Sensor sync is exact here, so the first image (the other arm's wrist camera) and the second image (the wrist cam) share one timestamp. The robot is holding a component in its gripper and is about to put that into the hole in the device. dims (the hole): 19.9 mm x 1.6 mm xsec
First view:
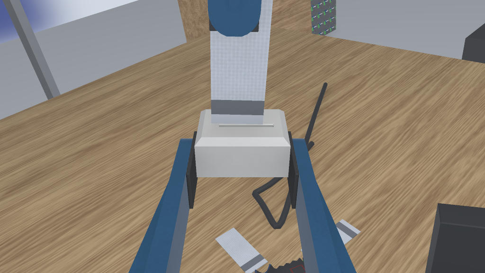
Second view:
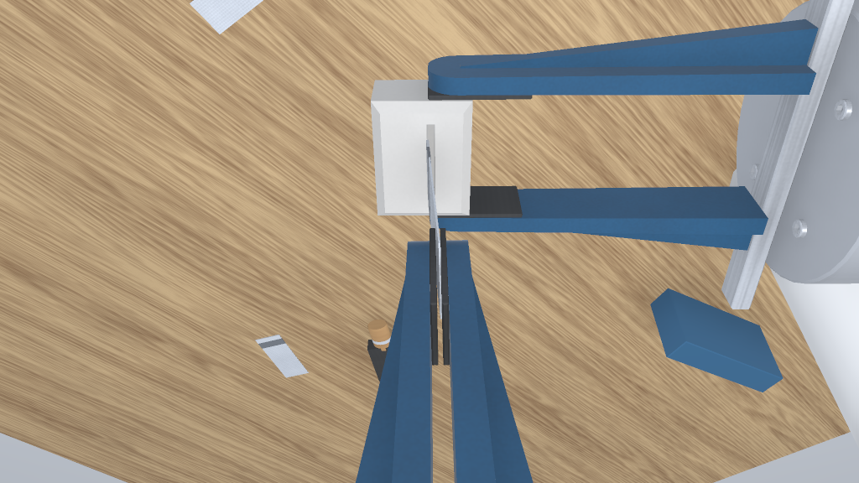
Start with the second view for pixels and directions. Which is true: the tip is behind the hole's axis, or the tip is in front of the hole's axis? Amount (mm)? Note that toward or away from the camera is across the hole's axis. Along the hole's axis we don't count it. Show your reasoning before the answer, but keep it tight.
The second view: tip at [428, 173], hole at [430, 160]
The first view: tip at [237, 123], hole at [246, 125]
Let g be the gap along the axis, d the offset away from the second view's camera, and s the offset to the right in the second view
s ≈ -0.5 mm
In the second view it looks 3.2 mm out along the axis: 0.48 g + 0.88 d = 3.2
In the first view it looks 0.8 mm out along the axis: 0.86 g + 0.01 d - 0.51 s = 0.8
Solving: g = 0.6 mm, d = 3.3 mm
So: 3.3 mm behind

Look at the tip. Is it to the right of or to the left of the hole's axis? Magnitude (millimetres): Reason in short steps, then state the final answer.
Tip at [428, 173], hole at [430, 160]
Gap along the axis ≈ 0.5 mm
Pushed straight in, it lands at [428, 172]
Its miss has a component of 2.1 px to the left
Scale that way ≈ 3.88 px/mm
Offset = 2.1 / 3.88 = 0.5 mm
So: 0.5 mm left

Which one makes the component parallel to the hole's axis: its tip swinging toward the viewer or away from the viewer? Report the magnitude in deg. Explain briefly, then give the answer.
If it were straight, the component would be seen about 30° from end-on
It's seen about 27° from end-on
Its rear end leans 30 - 27 = 3° toward the viewer, so its tip points away from the viewer
So: 3° toward

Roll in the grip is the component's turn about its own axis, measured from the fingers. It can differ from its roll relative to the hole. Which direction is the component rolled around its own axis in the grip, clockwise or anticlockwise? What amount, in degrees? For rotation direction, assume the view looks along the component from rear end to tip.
0°

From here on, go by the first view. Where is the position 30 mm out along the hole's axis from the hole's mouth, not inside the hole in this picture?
[246, 46]

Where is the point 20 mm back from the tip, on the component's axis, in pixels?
[238, 74]

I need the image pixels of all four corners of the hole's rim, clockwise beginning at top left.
[219, 124], [273, 124], [273, 126], [219, 126]

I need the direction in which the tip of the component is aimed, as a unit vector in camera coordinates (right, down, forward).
[-0.04, 0.81, 0.59]

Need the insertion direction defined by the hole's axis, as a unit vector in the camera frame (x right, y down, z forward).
[0.00, 0.84, 0.54]

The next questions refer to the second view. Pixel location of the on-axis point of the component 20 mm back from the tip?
[432, 212]

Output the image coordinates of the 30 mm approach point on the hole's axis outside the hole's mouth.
[429, 226]

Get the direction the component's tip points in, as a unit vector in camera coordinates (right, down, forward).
[-0.05, -0.54, 0.84]

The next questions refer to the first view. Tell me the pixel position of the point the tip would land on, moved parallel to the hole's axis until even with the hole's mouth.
[237, 124]
